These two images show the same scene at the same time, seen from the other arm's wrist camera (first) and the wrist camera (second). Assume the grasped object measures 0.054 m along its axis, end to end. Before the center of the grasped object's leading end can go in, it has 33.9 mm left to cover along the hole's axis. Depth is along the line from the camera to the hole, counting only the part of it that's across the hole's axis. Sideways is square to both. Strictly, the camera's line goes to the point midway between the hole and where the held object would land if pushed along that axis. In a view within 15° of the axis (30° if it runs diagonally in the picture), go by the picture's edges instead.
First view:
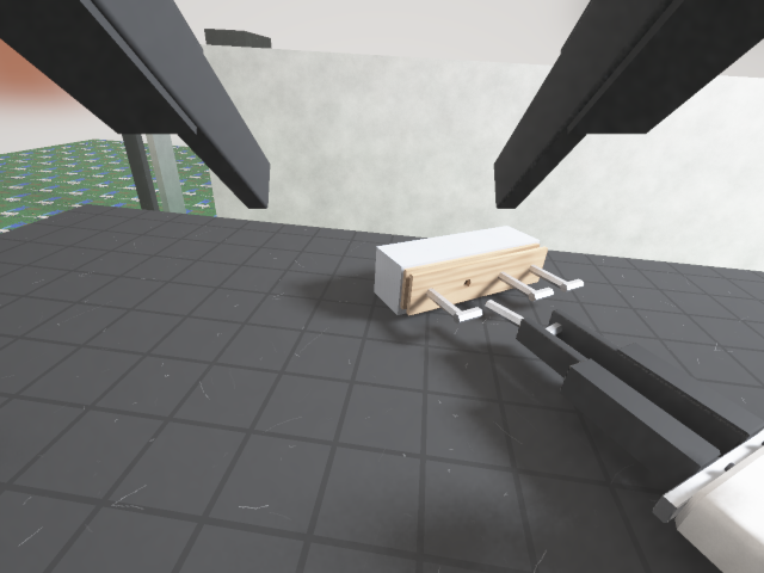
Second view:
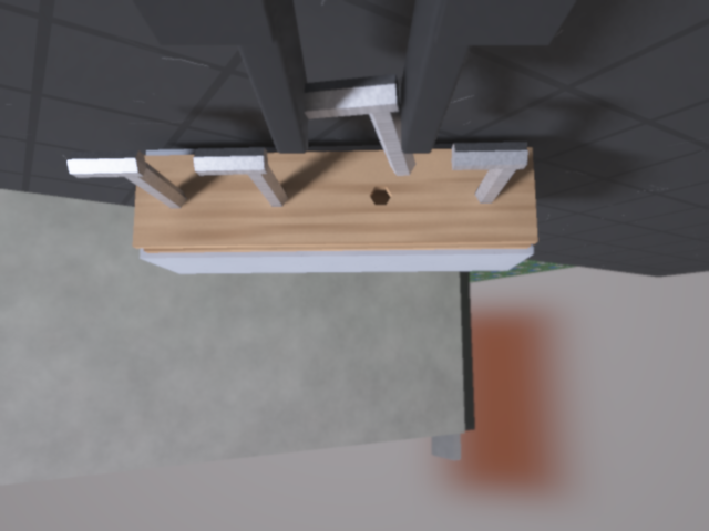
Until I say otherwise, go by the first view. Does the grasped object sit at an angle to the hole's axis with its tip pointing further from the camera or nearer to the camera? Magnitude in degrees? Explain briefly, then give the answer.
Tip at (487, 303)
20 mm back along its center line: (508, 315)
If it were straight, that would be at (505, 316)
The difference has a component of 1.7 px further from the camera
At about 0.73 px/mm, that's 1.7 / 0.73 = 2.3 mm
Its back end leans asin(2.3 / 20) = 7° that way, so its tip points nearer to the camera
Final answer: 7 degrees nearer

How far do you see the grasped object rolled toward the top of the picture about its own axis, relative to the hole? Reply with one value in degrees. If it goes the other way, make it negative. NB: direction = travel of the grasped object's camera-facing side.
0

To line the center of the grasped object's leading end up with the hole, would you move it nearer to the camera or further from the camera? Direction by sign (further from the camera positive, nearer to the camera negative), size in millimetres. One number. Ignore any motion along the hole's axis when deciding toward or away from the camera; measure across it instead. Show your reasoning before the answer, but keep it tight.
The first view: tip at (487, 303), hole at (467, 283)
The second view: tip at (403, 165), hole at (380, 195)
Let g be the gap along the axis, d the offset away from the first view's camera, and s the offset downward in the first view
s ≈ 4.3 mm
In the first view it looks 22.4 mm out along the axis: 0.77 g + 0.63 d - 0.01 s = 22.4
In the second view it looks 7.4 mm across the axis (right is positive): -0.81 d + 0.59 s = 7.4
Solving: g = 34.1 mm, d = -6.0 mm
Final answer: 6.0

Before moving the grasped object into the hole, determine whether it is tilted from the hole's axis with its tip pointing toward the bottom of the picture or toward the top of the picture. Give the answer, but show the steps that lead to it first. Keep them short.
Tip at (487, 303)
20 mm back along its center line: (508, 315)
If it were straight, that would be at (505, 316)
The difference has a component of 2.5 px toward the top of the picture
At about 1.33 px/mm, that's 2.5 / 1.33 = 1.9 mm
Its back end leans asin(1.9 / 20) = 5° that way, so its tip points toward the bottom of the picture
Final answer: down

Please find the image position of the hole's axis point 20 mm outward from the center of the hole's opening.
(482, 294)

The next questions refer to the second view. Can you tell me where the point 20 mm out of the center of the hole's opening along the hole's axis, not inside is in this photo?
(380, 179)

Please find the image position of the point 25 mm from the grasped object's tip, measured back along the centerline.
(393, 135)

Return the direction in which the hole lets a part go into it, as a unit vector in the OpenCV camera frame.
[0.05, 0.16, 0.99]

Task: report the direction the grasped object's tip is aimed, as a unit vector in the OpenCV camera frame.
[0.20, 0.15, 0.97]

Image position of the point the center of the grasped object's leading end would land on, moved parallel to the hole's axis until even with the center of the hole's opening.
(399, 195)

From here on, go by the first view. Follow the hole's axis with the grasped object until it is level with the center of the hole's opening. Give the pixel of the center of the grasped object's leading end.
(460, 284)
